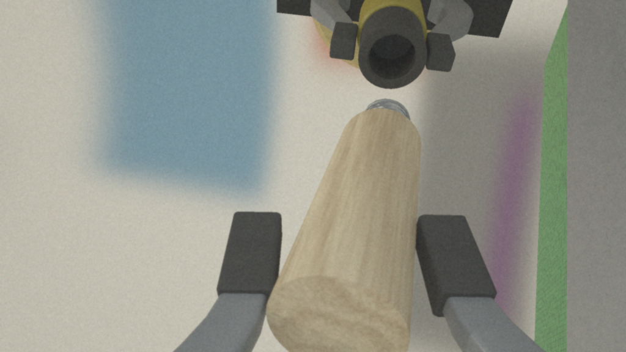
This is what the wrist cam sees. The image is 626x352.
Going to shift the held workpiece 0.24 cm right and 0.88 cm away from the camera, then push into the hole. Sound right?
No. That move goes the wrong way. Swing the held workpiece's back end 5° right and 10° away from the camera, pivoting on its tip. Shift the held workpiece 0.24 cm right and 0.88 cm toward the camera. Then guide it straight in.
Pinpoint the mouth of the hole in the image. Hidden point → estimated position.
(392, 58)
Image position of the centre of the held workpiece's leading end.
(386, 120)
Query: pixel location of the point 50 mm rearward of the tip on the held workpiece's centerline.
(364, 208)
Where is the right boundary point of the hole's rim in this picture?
(416, 56)
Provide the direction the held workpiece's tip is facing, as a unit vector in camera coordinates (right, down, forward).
[0.25, -0.50, 0.83]
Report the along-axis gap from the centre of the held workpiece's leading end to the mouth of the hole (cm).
2.78 cm
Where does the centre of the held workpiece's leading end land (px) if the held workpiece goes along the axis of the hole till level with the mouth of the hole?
(385, 81)
